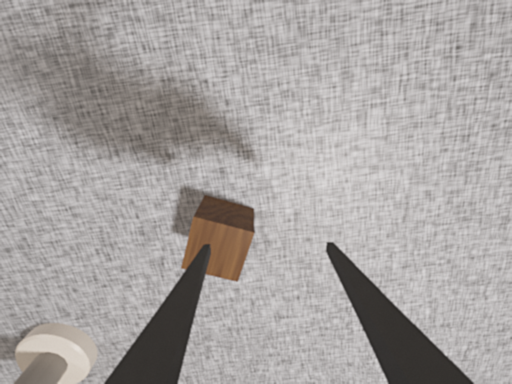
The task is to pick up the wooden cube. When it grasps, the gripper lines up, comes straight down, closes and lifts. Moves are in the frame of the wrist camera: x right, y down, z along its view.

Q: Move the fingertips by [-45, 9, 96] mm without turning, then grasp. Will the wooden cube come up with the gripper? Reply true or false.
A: true
